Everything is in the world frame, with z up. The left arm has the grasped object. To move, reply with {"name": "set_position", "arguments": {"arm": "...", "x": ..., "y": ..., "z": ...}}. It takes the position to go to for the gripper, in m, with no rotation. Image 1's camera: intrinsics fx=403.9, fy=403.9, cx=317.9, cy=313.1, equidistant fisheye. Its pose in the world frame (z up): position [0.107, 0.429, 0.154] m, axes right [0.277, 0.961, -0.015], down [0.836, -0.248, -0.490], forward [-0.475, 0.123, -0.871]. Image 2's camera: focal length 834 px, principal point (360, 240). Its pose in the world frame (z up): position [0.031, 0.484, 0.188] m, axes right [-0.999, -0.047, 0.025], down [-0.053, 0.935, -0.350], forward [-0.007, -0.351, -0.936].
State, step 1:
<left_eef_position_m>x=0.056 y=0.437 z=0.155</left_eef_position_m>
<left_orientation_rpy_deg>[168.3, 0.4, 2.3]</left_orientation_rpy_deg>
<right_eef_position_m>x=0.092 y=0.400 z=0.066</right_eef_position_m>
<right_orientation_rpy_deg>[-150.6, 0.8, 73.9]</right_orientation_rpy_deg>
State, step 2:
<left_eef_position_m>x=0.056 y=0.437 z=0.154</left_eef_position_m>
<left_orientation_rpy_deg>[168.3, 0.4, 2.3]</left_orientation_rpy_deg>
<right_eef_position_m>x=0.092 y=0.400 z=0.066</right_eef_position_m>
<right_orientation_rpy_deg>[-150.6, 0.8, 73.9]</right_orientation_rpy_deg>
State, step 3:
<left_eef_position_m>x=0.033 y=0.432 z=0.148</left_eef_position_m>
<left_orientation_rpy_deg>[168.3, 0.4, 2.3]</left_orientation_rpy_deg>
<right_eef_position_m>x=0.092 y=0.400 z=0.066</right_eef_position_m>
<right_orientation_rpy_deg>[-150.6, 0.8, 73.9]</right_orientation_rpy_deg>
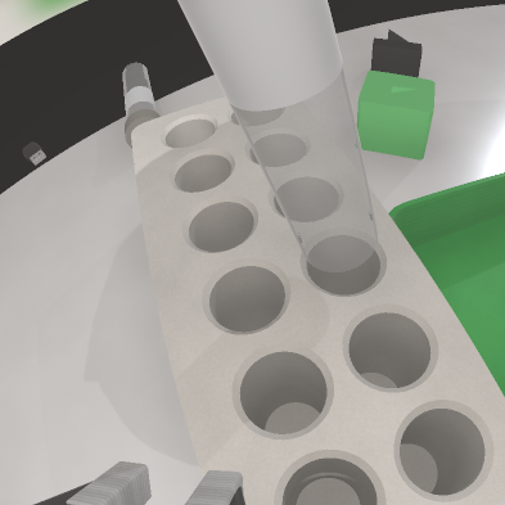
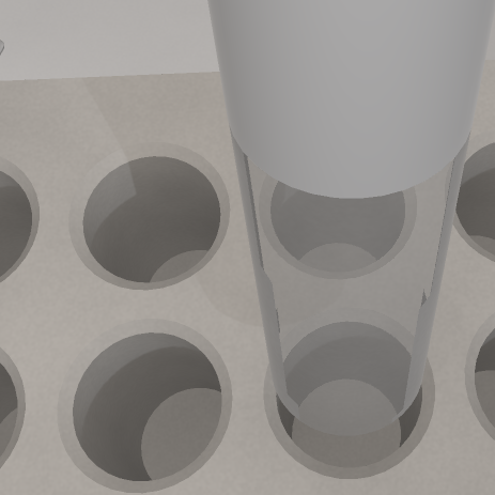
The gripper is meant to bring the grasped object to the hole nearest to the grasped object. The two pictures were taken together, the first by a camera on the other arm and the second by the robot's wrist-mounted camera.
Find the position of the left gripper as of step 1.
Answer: x=0.056 y=0.437 z=0.155
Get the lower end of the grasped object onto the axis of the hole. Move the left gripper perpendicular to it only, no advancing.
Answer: {"name": "set_position", "arguments": {"arm": "left", "x": 0.032, "y": 0.434, "z": 0.148}}
